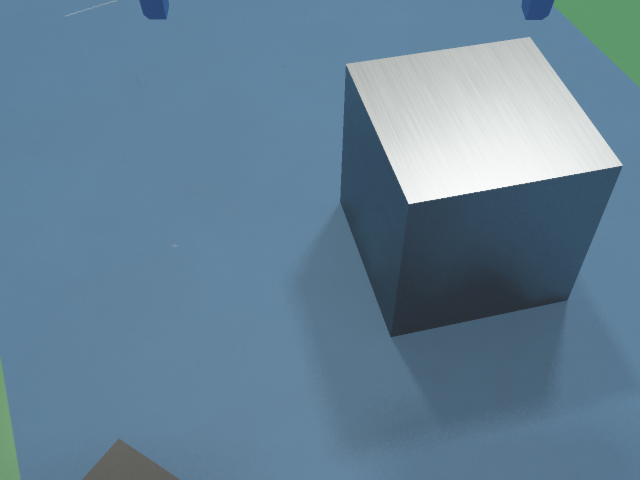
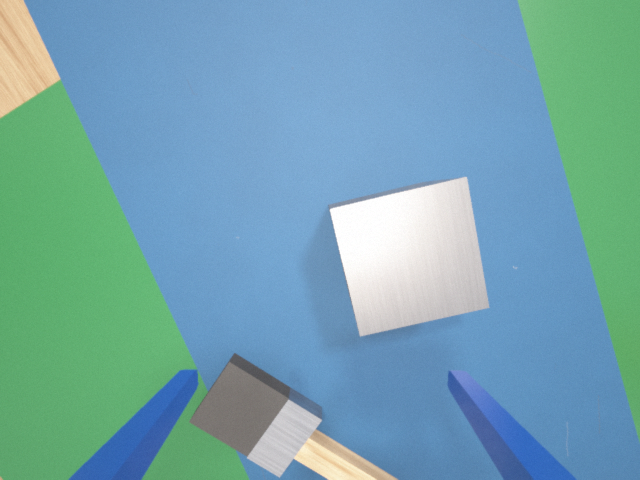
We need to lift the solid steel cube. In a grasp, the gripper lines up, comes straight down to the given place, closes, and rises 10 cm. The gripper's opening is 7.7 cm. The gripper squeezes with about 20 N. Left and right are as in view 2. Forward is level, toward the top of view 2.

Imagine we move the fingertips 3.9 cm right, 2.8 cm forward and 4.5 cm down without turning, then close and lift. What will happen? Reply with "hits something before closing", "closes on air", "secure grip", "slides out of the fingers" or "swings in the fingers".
closes on air

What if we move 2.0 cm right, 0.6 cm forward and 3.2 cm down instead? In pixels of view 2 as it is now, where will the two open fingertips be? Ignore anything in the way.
(276, 319) and (466, 319)

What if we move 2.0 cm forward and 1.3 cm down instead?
(209, 299) and (436, 300)
